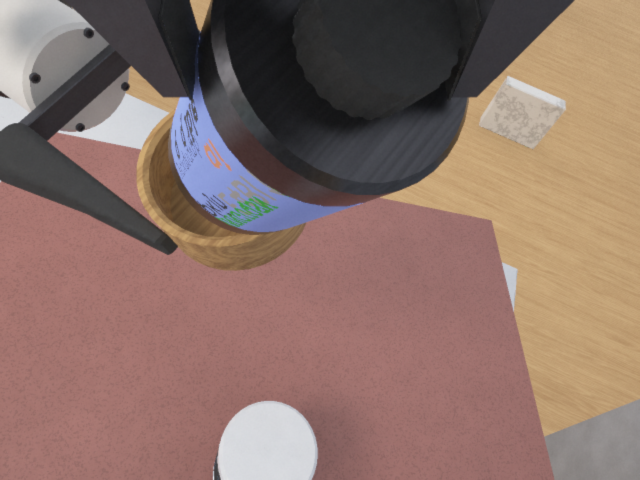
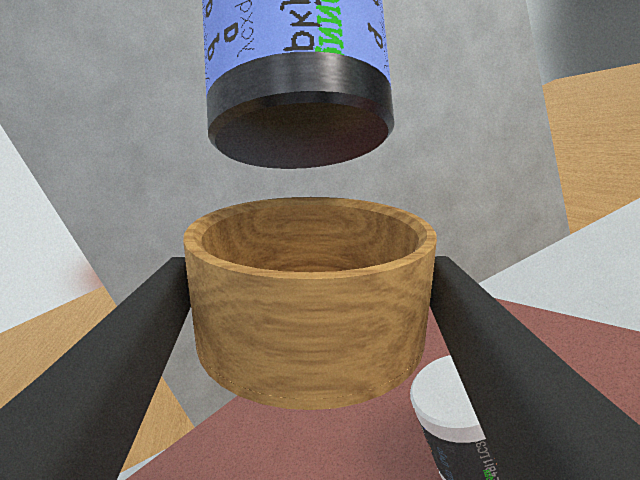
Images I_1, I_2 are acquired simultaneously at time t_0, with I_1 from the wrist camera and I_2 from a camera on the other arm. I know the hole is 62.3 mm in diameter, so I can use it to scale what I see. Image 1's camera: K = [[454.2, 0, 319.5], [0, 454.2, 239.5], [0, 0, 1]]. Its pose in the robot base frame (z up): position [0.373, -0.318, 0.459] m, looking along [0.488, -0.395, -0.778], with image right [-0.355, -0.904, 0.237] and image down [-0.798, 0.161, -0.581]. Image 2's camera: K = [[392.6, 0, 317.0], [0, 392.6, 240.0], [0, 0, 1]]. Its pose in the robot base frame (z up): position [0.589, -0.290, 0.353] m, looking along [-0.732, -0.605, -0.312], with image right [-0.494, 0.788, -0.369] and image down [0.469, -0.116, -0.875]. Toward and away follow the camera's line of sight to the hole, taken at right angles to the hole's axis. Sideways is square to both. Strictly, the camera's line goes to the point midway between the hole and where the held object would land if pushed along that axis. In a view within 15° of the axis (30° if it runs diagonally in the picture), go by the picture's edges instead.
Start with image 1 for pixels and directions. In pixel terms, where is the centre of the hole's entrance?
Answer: (223,164)

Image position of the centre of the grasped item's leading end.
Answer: (251,156)

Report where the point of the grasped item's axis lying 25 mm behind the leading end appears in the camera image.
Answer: (272,135)

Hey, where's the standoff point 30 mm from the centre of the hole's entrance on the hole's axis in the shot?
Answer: (205,122)

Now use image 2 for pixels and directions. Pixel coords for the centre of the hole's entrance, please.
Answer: (310,225)

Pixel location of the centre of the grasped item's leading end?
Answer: (302,142)

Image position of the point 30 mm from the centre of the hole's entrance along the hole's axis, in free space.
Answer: (310,118)

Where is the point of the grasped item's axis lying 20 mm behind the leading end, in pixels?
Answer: (298,83)

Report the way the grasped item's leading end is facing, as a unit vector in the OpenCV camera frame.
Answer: [0.07, 0.99, -0.12]

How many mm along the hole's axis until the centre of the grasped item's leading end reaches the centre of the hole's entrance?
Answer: 21.8 mm

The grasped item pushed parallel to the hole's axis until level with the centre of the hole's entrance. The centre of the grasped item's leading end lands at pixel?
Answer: (303,209)

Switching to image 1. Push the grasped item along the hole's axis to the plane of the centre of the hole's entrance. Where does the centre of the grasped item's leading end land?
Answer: (259,183)

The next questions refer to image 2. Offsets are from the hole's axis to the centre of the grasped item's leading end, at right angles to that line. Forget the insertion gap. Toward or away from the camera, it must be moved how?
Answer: Toward the camera

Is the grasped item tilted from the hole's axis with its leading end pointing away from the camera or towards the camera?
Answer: Towards

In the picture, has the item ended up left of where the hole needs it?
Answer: Yes

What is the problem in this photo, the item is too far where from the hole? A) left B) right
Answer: A

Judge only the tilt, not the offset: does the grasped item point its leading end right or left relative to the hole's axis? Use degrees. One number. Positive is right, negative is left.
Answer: 4
